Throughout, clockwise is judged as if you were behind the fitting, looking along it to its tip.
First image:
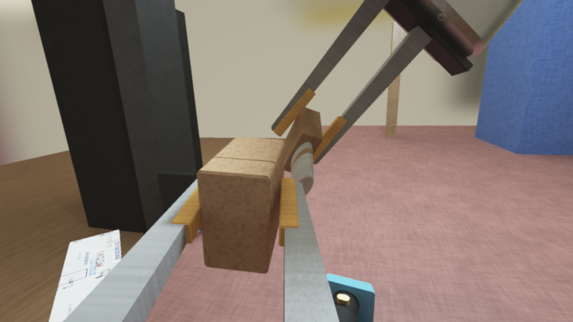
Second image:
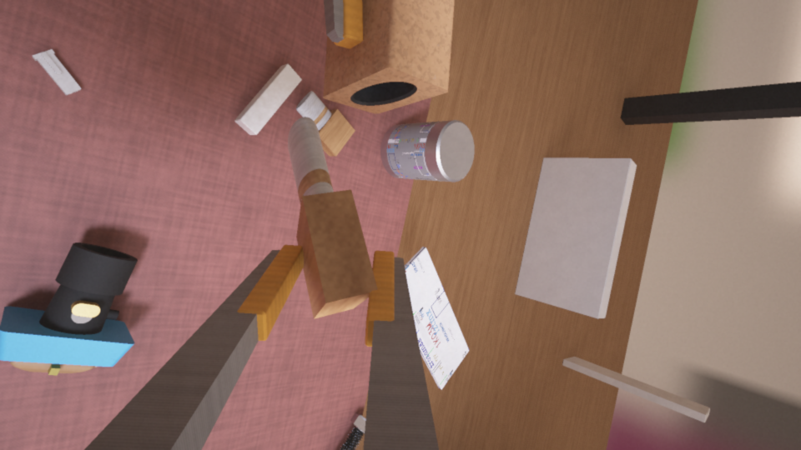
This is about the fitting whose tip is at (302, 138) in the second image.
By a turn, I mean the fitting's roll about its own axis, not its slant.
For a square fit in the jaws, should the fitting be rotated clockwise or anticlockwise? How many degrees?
14.2 deg anticlockwise
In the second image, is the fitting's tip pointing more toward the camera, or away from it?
Away
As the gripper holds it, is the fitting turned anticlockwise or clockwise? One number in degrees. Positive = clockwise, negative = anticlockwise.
14.2
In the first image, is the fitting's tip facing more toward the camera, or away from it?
Toward
